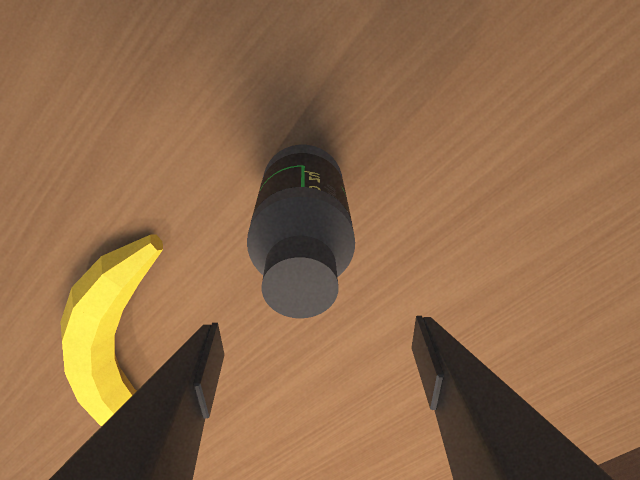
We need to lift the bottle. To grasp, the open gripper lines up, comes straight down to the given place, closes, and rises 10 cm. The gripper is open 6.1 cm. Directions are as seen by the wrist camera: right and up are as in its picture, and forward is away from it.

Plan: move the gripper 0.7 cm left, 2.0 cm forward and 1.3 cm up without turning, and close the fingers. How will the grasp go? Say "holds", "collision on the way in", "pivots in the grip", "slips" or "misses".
holds
